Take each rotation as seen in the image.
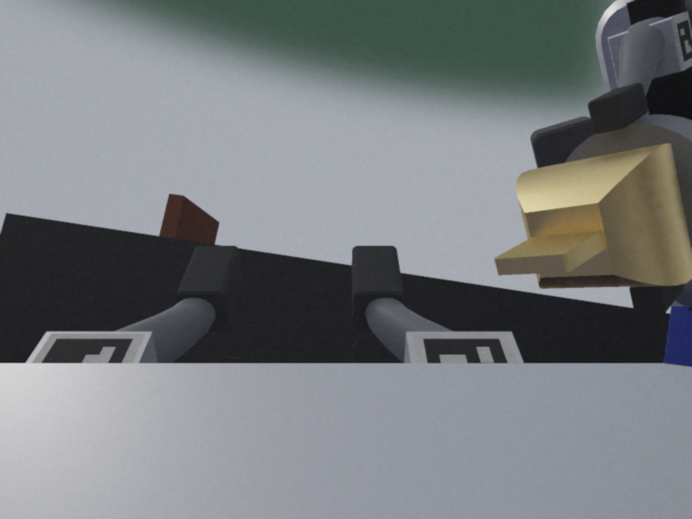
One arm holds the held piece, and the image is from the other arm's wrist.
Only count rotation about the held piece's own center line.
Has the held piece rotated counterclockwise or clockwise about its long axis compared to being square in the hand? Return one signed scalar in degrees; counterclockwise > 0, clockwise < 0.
1
